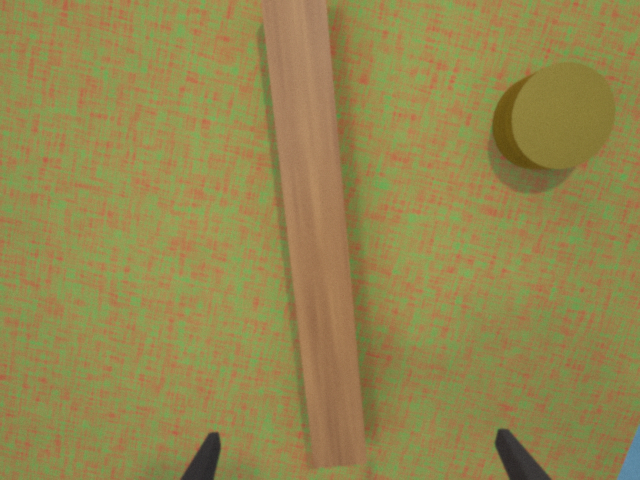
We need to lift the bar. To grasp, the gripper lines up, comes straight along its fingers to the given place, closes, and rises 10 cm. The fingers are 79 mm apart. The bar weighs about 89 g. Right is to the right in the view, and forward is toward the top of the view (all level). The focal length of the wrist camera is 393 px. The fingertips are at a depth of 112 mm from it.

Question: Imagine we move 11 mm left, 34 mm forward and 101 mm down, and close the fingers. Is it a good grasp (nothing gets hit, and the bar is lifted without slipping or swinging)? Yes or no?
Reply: Yes

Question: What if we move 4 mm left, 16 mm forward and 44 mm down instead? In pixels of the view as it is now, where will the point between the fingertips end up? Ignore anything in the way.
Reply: (336, 325)

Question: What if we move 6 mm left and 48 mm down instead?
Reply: (333, 360)

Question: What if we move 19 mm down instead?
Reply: (352, 401)

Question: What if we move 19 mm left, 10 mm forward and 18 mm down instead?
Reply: (293, 374)
